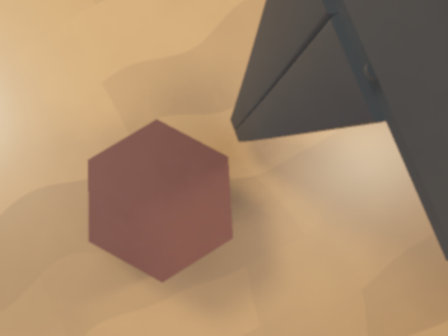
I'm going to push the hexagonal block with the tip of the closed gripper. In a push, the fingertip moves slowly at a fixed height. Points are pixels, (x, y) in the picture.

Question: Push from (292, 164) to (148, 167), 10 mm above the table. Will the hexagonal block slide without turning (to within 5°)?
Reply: No
